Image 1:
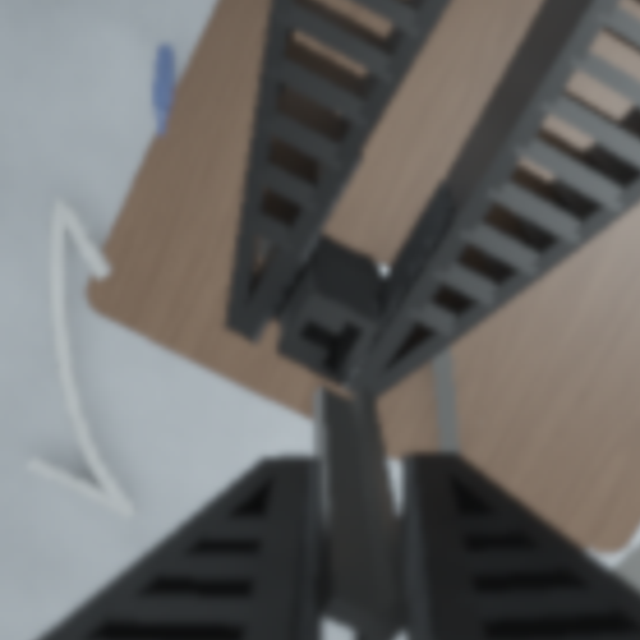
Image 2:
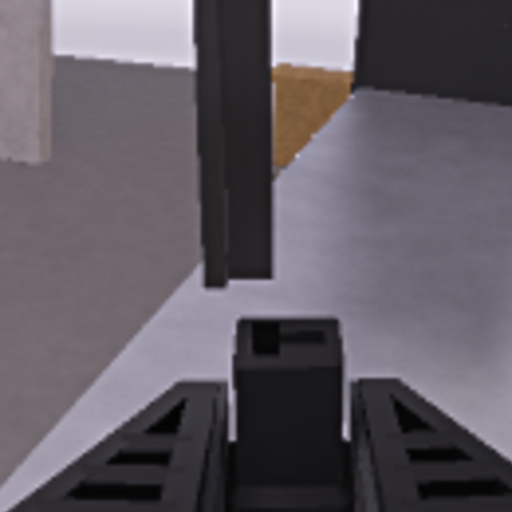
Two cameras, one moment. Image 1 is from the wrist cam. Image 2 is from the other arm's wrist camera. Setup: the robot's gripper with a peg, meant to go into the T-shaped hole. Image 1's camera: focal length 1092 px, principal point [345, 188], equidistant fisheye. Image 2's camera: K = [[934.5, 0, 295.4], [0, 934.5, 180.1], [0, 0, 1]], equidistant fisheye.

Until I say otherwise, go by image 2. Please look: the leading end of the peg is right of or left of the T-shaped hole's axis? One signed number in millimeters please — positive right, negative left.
-5

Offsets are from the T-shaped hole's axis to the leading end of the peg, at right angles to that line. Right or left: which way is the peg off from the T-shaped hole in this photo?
It's off to the left.

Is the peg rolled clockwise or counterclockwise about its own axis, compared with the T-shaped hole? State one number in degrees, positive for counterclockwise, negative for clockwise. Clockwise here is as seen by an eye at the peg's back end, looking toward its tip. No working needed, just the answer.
-1

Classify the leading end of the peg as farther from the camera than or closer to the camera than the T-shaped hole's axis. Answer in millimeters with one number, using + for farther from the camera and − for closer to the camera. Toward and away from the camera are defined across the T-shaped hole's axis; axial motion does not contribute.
6

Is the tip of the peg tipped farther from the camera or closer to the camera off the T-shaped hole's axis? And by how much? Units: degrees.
4° farther

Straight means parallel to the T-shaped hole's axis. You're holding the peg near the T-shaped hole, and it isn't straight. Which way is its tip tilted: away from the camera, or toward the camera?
away
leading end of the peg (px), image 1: [339, 402]
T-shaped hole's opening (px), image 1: [327, 339]
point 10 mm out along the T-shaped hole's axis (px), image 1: [326, 365]
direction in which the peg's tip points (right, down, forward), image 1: [-0.04, -0.15, 0.99]
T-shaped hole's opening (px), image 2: [288, 338]
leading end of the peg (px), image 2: [240, 273]
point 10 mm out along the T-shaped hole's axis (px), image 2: [287, 250]
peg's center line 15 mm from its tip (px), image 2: [237, 144]
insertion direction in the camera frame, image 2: [0.01, 0.95, 0.30]
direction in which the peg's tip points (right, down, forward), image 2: [0.00, 0.93, 0.37]
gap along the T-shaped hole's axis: 5 mm
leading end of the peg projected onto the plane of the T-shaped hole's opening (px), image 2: [241, 314]
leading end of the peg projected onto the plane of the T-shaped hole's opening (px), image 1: [339, 388]
